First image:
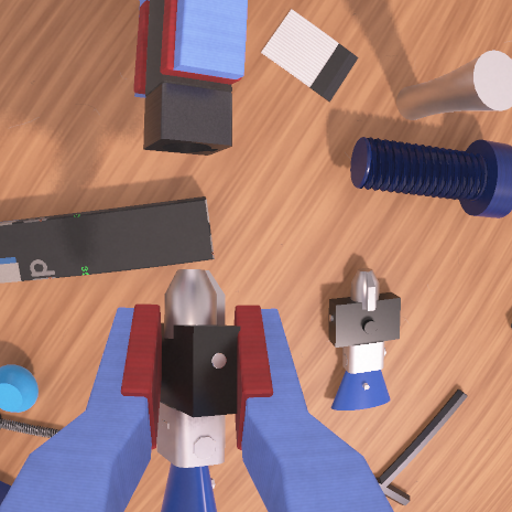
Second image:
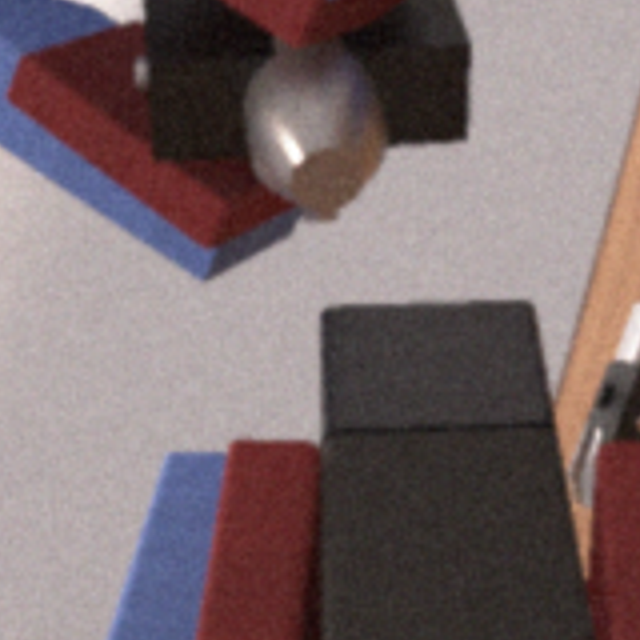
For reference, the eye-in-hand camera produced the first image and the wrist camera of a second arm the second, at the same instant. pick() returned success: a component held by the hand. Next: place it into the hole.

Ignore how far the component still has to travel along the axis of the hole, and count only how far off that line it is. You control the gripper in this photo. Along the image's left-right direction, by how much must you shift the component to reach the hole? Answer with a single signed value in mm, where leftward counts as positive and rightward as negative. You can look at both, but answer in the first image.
+1.3 mm

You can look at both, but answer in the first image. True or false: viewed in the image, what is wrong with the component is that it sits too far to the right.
True

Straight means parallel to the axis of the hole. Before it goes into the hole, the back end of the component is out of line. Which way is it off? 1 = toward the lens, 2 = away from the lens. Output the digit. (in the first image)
1

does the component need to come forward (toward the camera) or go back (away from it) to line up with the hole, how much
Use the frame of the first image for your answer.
back, 6.6 mm

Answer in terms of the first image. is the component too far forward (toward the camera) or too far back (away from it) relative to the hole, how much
too far forward, 6.6 mm
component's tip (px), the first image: (191, 270)
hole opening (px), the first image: (186, 147)
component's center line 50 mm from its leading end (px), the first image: (189, 488)
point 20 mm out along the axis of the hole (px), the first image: (185, 231)
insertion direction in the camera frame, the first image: [0.01, -0.98, 0.18]
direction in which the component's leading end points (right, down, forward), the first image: [0.01, -0.96, 0.29]
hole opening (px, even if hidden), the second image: (428, 410)
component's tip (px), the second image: (327, 180)
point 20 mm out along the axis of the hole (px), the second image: (414, 250)
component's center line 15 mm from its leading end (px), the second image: (307, 86)
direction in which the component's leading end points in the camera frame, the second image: [0.16, 0.42, -0.89]
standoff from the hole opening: 28.7 mm
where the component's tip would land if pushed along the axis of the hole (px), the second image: (330, 398)
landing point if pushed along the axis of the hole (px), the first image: (192, 142)

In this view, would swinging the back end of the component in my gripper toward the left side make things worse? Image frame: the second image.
Yes

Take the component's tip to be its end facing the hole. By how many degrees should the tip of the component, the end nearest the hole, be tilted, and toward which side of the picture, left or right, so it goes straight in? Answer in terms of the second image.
6° to the left
